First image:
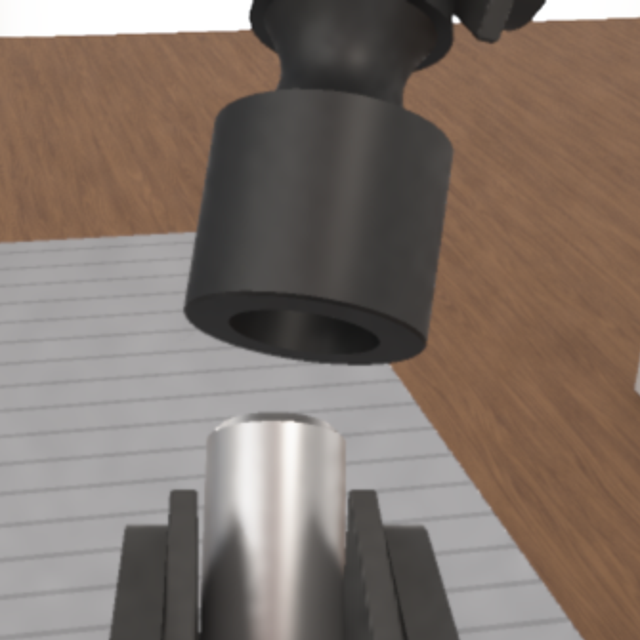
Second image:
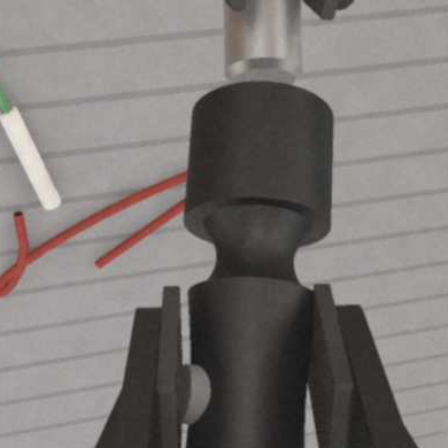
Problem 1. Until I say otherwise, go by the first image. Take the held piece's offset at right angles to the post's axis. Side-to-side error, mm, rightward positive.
2 mm

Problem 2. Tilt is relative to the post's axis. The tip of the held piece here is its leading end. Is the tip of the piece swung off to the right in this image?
No.

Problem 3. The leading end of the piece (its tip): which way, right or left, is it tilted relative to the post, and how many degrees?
Left, 7°

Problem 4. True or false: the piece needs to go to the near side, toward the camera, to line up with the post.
False

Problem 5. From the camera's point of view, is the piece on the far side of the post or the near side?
The near side

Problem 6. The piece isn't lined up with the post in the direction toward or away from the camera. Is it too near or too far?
Too near

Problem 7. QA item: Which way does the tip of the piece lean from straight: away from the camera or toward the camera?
The tip leans 7° away from the camera.

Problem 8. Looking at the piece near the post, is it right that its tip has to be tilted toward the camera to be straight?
Yes
